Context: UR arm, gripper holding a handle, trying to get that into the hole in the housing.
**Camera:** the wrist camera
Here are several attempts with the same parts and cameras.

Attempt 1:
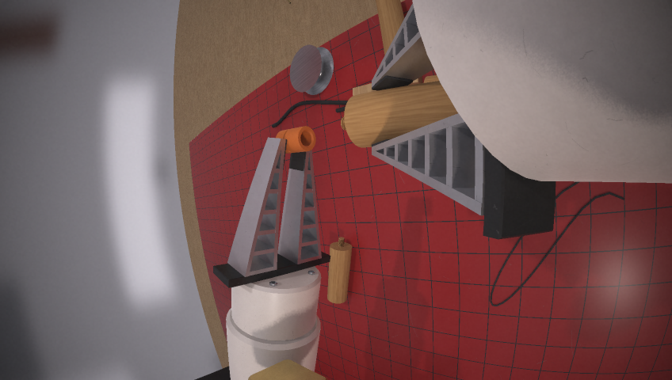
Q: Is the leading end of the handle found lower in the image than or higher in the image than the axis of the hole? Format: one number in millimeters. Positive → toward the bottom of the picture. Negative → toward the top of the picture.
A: -5.6
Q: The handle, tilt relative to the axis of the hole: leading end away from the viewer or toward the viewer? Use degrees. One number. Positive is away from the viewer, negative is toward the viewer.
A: 0
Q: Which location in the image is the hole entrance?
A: [307, 138]

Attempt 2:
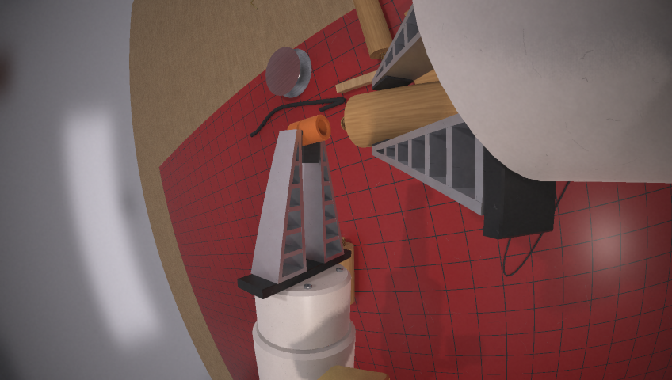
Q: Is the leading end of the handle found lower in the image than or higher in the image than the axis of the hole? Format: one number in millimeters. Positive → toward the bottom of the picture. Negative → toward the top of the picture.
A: +1.1
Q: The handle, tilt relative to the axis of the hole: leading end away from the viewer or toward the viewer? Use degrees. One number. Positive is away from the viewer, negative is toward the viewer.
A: +9
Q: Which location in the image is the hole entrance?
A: [323, 127]

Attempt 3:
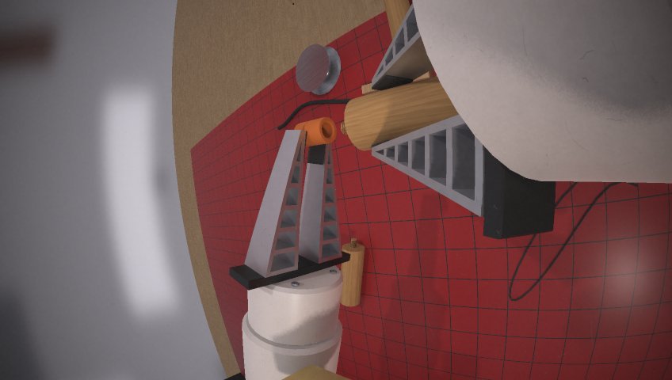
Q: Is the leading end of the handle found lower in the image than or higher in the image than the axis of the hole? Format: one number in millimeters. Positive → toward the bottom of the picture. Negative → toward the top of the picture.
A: +0.8
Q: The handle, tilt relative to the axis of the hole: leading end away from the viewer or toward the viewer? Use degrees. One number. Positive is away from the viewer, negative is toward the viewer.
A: -1
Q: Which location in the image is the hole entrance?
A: [328, 129]

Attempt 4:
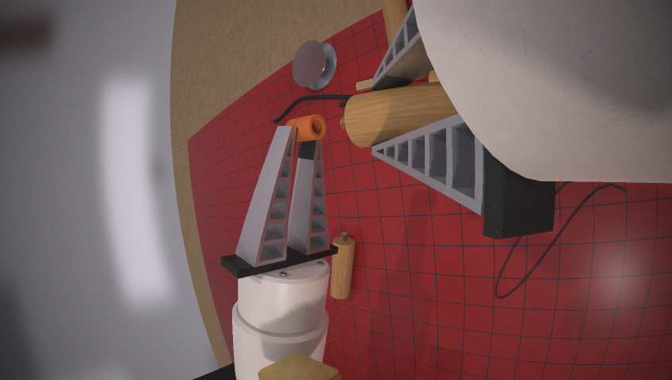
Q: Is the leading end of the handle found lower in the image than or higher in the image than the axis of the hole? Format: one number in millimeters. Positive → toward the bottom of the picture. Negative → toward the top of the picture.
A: +0.4
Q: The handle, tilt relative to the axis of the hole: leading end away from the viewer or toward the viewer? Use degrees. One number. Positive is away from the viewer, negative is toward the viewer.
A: 0
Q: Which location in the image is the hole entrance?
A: [318, 126]

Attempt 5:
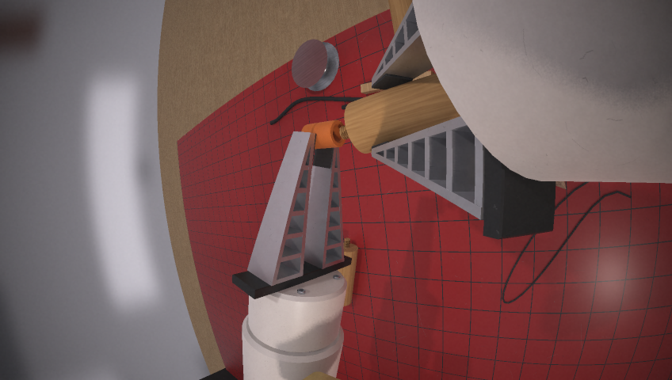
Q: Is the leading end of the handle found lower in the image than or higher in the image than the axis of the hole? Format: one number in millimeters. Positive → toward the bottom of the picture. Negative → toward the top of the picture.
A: +0.1
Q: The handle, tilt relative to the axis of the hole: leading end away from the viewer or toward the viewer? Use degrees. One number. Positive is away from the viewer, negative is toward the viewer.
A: -2
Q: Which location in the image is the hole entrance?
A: [338, 133]

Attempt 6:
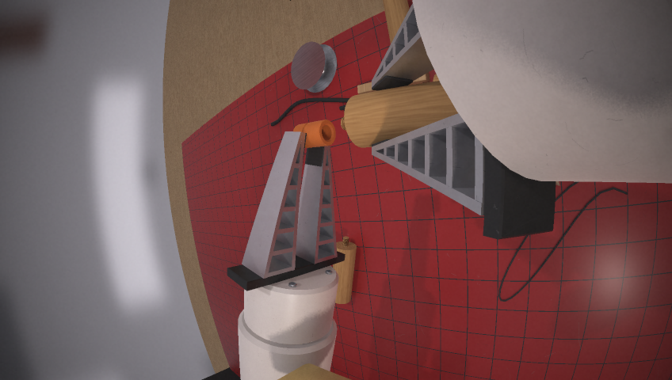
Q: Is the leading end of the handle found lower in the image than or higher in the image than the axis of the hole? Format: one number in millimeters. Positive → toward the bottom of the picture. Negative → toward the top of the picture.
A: -3.8
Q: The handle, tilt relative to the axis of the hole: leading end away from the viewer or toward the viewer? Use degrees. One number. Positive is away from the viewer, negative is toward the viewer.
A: +2
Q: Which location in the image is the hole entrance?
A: [327, 132]

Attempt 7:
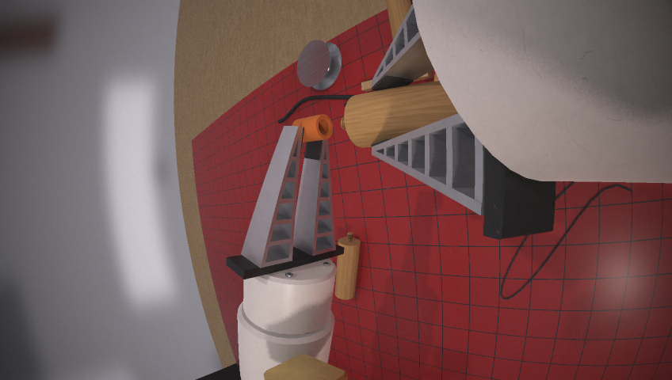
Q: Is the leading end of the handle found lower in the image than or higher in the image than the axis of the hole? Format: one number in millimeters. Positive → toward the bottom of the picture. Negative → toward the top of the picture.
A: 0.0
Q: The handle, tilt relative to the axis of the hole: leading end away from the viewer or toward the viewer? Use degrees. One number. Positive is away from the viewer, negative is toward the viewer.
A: 0
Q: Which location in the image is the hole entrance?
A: [324, 126]

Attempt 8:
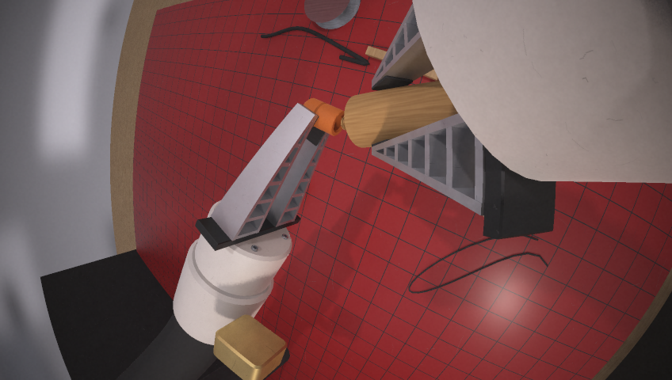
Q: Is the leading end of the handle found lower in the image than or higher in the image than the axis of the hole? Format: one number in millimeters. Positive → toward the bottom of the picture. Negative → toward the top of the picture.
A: -1.4
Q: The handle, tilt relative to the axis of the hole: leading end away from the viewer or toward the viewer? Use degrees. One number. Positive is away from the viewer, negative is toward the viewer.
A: +19
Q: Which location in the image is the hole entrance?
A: [339, 123]
